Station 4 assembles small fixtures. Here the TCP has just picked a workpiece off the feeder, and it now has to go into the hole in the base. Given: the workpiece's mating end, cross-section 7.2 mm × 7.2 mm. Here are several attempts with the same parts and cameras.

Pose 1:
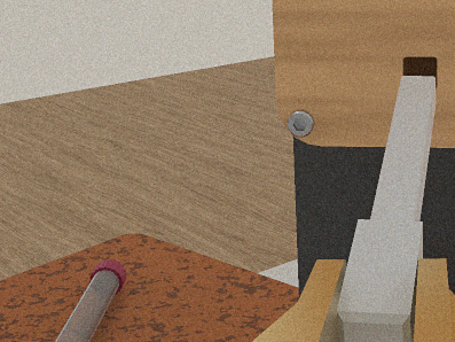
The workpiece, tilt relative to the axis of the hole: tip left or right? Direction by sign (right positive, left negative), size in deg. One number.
2.7

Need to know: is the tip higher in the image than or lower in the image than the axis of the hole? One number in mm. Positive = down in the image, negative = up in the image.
1.3

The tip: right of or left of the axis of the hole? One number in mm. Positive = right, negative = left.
0.0
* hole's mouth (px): (420, 73)

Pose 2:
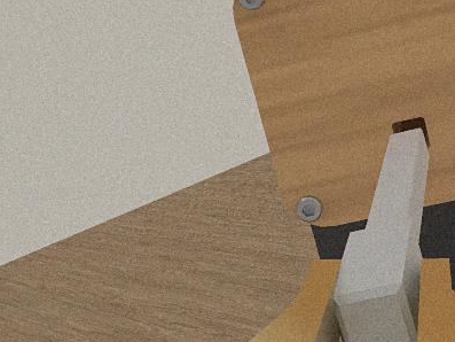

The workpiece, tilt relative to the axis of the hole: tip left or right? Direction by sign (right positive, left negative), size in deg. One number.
2.3

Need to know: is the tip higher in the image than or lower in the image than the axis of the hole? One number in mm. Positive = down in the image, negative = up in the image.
0.0

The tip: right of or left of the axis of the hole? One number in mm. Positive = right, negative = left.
-0.1
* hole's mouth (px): (411, 135)

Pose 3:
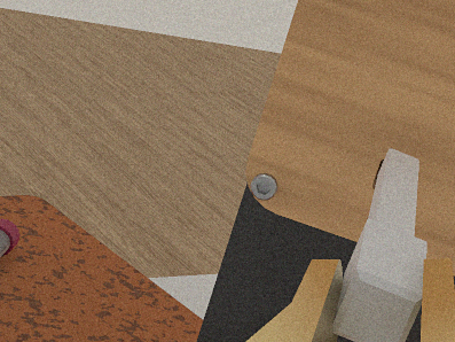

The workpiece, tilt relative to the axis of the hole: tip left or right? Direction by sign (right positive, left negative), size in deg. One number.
0.0

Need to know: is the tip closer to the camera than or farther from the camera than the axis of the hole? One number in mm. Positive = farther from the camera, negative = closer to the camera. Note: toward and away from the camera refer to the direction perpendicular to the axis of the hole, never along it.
-4.6

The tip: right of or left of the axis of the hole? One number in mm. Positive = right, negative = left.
1.0
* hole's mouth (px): (392, 178)

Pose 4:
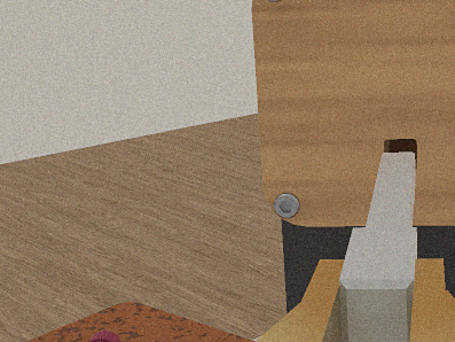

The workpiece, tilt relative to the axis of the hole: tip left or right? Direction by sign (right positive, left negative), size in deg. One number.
0.0

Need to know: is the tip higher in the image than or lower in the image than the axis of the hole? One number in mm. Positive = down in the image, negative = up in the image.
0.0

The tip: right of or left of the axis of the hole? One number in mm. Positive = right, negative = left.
0.0
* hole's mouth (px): (400, 155)

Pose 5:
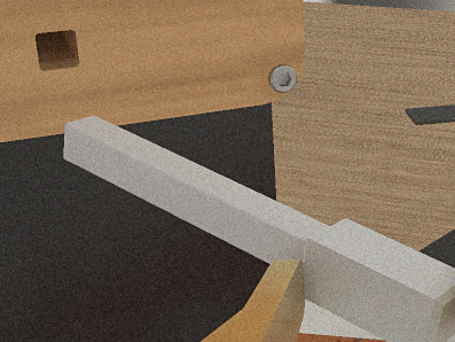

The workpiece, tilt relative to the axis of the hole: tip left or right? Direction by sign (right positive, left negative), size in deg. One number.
-28.0

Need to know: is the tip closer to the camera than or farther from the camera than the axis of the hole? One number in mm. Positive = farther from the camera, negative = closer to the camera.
11.1
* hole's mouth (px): (57, 50)

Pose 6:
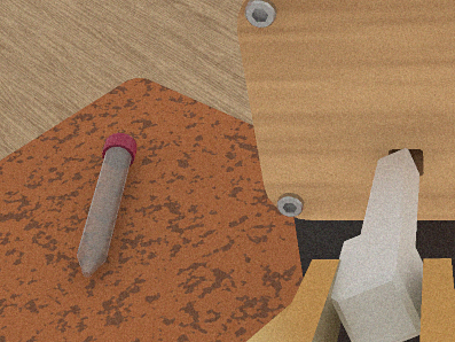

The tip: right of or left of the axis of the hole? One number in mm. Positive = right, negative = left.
-1.5
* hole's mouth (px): (406, 162)

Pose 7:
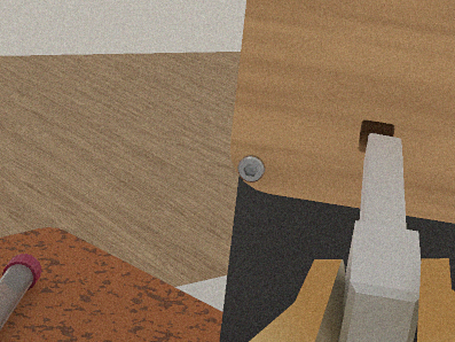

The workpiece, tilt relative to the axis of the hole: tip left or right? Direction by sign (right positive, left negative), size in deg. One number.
-1.5

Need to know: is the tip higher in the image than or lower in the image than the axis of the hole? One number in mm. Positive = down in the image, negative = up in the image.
0.9

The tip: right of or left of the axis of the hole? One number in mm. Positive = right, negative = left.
1.7
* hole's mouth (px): (376, 138)
